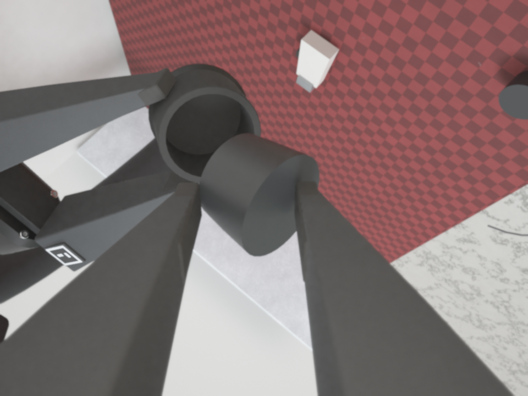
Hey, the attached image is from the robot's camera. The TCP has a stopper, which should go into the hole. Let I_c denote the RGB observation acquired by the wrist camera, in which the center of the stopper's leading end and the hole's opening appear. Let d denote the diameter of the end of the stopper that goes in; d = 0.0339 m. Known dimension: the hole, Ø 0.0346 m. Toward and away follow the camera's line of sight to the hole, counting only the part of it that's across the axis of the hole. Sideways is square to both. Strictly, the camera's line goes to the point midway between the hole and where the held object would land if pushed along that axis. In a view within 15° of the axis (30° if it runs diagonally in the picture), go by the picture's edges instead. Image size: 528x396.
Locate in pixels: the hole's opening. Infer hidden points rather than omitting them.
x=211, y=137
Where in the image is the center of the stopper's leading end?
x=234, y=176
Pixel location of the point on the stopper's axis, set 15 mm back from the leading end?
x=266, y=196
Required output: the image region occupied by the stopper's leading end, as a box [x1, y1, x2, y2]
[198, 133, 265, 215]
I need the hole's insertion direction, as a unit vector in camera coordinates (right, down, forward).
[-0.29, -0.50, 0.82]
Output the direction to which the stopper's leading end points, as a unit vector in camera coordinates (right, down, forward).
[-0.72, -0.46, 0.52]
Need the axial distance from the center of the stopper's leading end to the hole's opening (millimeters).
28.3
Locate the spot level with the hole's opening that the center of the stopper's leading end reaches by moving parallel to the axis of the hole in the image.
x=217, y=142
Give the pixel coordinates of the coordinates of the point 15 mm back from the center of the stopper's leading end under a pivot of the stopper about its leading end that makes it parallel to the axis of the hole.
x=245, y=198
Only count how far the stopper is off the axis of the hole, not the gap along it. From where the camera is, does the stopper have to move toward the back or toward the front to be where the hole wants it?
front
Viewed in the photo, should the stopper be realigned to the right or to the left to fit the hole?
Left
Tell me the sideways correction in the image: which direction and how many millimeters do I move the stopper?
Left, 1.2 mm
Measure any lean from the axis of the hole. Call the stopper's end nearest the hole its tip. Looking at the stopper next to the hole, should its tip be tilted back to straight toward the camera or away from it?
Its tip should be tilted back away from the camera.
